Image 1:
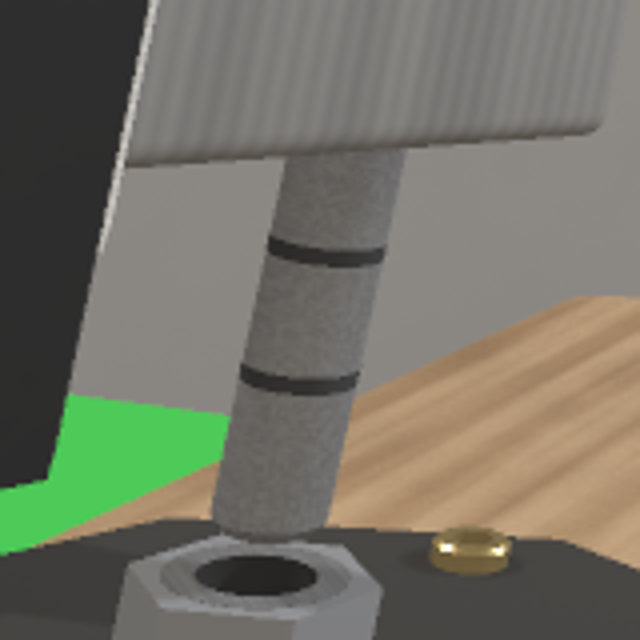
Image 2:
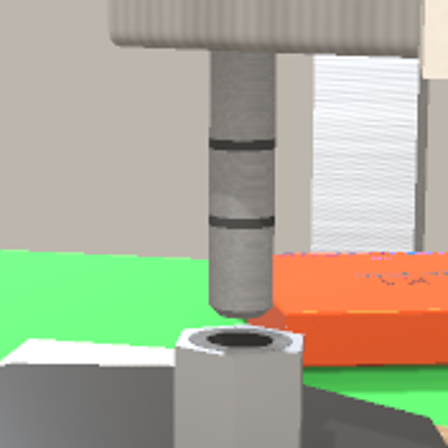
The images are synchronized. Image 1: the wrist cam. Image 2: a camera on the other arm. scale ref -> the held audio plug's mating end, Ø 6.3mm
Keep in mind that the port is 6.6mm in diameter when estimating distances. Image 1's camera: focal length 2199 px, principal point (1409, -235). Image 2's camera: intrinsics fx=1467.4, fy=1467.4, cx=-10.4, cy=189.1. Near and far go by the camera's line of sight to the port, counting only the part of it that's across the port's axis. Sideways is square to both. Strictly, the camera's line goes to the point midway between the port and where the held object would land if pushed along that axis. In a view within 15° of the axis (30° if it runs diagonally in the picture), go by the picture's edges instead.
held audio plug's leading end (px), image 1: (266, 531)
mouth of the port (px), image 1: (256, 576)
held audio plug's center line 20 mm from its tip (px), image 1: (338, 195)
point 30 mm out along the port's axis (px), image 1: (362, 72)
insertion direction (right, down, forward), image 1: [-0.19, 0.98, -0.04]
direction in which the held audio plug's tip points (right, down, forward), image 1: [-0.19, 0.98, -0.05]
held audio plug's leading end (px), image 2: (240, 314)
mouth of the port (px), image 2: (240, 340)
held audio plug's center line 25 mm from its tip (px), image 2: (243, 59)
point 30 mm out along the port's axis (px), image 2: (243, 35)
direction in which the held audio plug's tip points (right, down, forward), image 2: [0.01, 0.99, 0.13]
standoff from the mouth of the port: 3 mm
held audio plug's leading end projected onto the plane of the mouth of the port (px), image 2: (240, 340)
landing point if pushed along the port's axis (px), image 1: (256, 575)
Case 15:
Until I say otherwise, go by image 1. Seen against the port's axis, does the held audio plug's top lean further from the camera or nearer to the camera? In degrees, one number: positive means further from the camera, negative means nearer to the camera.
0
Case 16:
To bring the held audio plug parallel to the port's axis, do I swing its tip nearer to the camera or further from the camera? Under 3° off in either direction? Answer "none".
none
